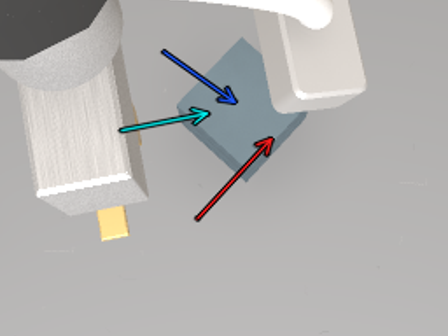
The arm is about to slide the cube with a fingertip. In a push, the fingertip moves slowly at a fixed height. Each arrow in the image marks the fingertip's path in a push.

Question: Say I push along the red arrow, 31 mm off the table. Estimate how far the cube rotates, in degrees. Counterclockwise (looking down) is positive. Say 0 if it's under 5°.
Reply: 42
